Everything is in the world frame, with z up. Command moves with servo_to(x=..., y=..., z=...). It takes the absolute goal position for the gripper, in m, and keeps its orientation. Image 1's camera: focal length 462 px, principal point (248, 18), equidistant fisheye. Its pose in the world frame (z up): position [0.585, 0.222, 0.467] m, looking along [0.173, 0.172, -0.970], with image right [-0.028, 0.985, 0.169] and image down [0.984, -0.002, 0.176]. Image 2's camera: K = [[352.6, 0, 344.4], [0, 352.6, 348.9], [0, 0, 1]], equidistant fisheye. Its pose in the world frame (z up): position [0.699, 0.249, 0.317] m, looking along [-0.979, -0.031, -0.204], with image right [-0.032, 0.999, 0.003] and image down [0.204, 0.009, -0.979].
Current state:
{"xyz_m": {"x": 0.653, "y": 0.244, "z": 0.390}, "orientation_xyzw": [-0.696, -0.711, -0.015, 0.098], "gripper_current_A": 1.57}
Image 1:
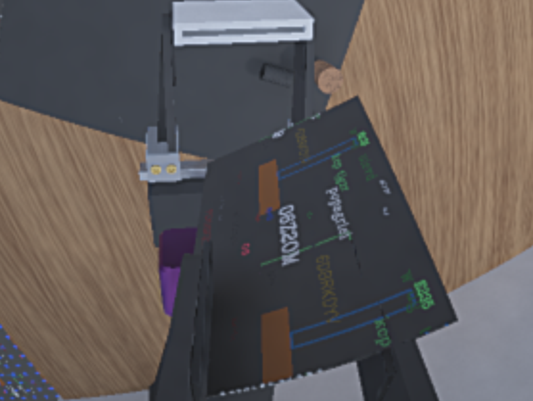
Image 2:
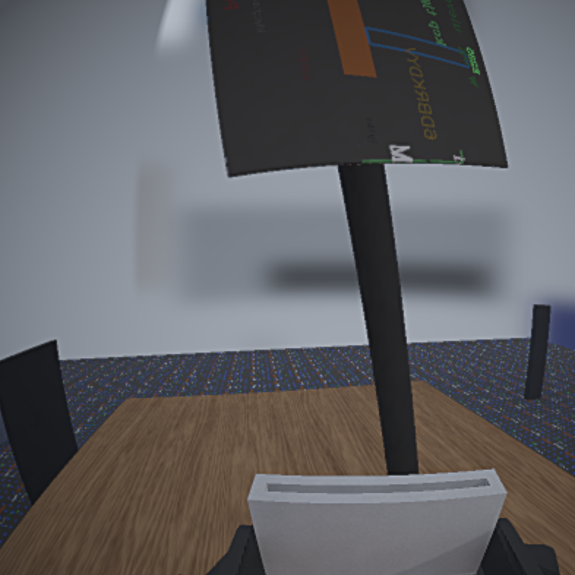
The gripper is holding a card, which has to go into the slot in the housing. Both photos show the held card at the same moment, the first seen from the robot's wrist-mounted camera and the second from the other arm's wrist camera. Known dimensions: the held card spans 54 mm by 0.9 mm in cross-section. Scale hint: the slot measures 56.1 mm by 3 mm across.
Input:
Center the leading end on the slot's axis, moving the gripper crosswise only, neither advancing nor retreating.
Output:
servo_to(x=0.644, y=0.243, z=0.391)
